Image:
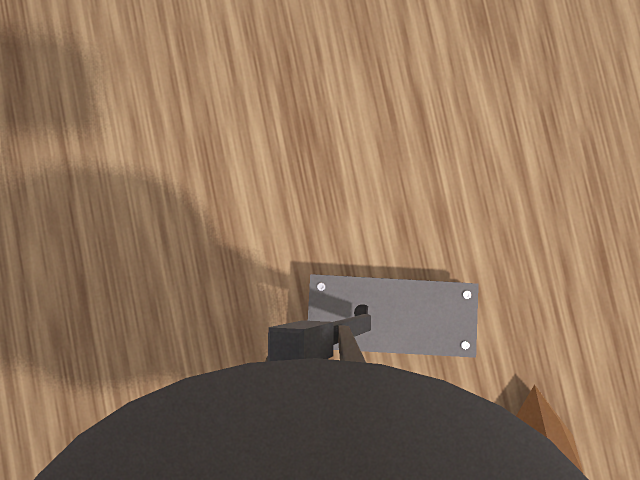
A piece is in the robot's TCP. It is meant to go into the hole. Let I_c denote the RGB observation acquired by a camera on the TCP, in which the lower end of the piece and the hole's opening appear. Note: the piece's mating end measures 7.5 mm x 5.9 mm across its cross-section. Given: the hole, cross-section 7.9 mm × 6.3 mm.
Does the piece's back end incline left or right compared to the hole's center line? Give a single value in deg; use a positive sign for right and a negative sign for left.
-21

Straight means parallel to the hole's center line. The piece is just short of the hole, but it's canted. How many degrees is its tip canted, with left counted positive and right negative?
-21°

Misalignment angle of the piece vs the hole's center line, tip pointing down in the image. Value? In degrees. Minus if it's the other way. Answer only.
1

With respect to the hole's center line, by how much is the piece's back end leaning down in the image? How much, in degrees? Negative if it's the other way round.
-1

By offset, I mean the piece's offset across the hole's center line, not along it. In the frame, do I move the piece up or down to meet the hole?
up
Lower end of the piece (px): x=366, y=322
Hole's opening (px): x=362, y=312
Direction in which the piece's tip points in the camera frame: [0.36, 0.08, 0.93]
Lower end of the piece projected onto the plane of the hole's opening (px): x=362, y=318
